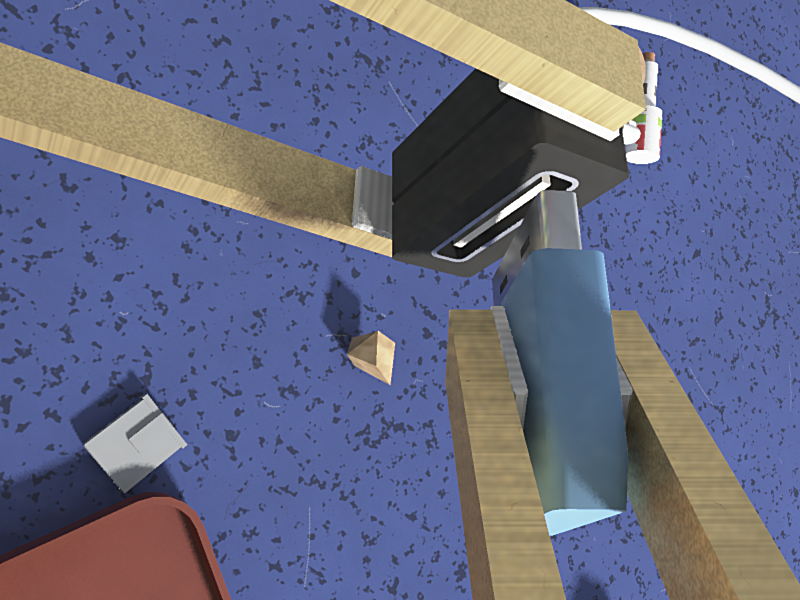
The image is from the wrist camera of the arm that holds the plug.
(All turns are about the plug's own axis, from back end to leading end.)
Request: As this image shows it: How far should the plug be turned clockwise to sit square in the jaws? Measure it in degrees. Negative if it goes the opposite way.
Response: -4

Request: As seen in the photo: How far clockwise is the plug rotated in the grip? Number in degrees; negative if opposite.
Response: 4

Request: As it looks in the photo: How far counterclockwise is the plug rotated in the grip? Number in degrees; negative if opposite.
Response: -4
